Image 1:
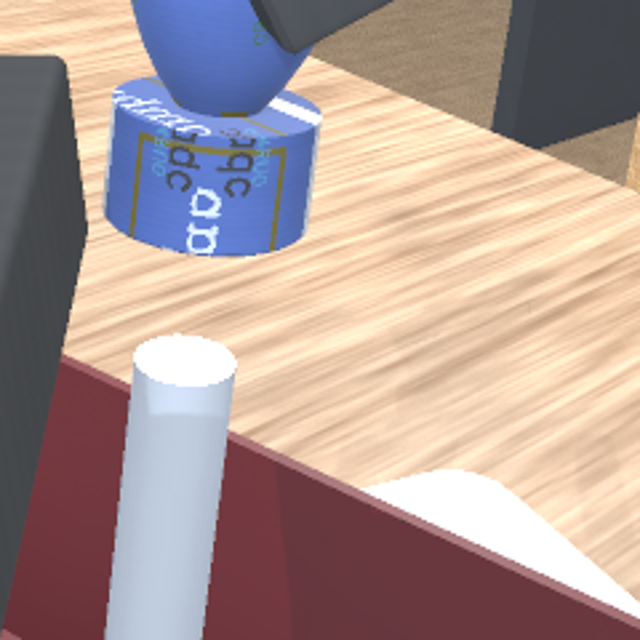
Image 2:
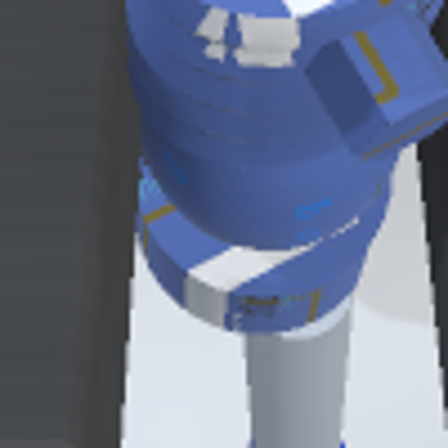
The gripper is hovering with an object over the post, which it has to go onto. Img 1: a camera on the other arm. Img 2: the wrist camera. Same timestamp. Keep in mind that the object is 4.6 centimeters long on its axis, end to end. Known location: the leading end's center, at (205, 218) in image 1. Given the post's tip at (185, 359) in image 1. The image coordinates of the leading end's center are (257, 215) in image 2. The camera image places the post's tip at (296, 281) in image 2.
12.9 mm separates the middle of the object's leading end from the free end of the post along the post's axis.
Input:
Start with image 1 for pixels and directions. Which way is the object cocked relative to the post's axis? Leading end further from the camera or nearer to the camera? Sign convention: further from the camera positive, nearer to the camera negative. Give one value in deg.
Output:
-3
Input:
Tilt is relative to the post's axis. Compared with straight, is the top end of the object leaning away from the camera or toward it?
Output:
Away
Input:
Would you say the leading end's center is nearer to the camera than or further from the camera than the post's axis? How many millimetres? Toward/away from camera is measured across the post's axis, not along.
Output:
2.4 mm nearer
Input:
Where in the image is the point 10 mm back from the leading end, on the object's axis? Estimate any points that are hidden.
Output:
(220, 87)
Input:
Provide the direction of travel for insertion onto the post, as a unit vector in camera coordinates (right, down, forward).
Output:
[-0.14, 0.95, 0.29]
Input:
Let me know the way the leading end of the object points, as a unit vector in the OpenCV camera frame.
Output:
[-0.13, 0.96, 0.23]
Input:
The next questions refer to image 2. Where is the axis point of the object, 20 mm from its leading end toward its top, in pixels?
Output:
(273, 101)
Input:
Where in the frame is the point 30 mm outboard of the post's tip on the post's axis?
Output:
(297, 124)
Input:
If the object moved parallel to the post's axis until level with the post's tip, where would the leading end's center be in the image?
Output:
(260, 275)
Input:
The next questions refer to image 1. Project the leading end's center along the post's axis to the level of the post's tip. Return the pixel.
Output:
(187, 376)
